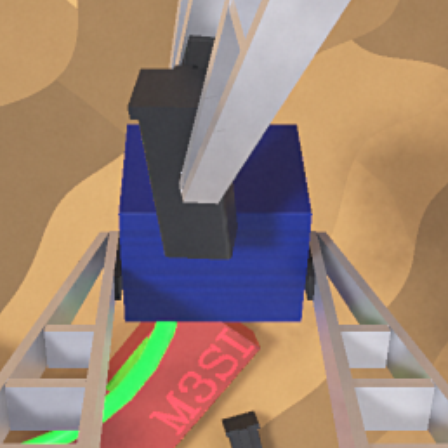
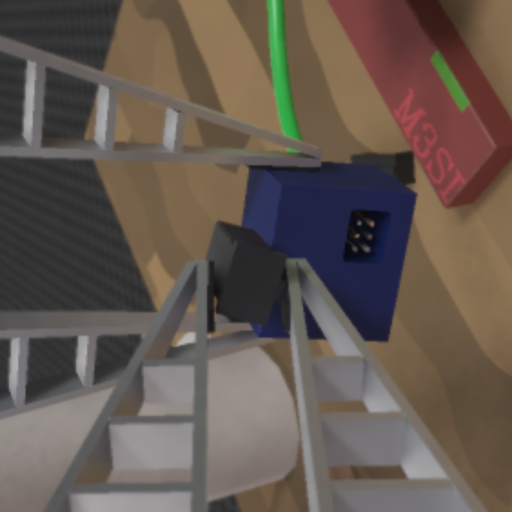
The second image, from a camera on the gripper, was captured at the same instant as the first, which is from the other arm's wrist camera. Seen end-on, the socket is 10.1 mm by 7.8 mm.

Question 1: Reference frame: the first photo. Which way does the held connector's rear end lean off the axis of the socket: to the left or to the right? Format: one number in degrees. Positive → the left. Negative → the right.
+7
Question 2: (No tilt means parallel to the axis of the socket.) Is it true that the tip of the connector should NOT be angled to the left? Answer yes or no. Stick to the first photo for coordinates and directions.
no
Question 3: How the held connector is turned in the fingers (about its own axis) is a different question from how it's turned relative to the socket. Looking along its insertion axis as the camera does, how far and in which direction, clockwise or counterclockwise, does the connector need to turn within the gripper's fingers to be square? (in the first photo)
It needs to turn 17° counterclockwise in the fingers.
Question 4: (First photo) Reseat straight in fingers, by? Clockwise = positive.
-17°
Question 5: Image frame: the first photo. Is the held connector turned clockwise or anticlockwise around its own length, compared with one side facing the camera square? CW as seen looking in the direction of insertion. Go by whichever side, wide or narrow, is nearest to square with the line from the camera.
clockwise
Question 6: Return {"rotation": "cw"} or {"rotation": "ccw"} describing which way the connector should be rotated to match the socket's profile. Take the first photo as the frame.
{"rotation": "ccw"}
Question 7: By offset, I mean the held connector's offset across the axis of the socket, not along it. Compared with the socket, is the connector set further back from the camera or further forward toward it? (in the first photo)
Further forward
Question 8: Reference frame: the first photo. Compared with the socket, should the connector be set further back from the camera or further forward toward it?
Further back
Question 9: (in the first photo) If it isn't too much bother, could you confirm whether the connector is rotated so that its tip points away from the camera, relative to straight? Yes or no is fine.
Yes
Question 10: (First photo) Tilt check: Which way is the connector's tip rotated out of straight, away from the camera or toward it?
The tip is rotated 6° away from the camera.
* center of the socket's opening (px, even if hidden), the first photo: (176, 149)
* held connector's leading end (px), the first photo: (201, 241)
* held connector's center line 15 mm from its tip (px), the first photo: (189, 161)
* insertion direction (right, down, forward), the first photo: [0.00, 0.78, 0.63]
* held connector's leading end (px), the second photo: (229, 251)
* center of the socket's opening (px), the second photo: (366, 237)
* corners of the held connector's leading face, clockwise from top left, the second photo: (216, 219), (257, 230), (241, 282), (201, 272)
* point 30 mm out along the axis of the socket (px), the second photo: (433, 295)
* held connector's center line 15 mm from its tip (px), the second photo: (240, 268)
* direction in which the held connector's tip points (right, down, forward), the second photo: [-0.10, -0.24, 0.97]
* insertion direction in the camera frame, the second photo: [-0.20, -0.36, 0.91]
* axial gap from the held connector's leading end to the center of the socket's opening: 1.0 mm
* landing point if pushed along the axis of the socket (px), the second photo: (227, 249)
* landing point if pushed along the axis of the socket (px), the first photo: (201, 246)
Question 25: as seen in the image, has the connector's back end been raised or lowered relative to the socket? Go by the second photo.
it's been raised.
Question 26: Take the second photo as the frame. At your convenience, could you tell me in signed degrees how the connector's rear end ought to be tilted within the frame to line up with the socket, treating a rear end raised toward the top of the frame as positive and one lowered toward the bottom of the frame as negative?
-7°
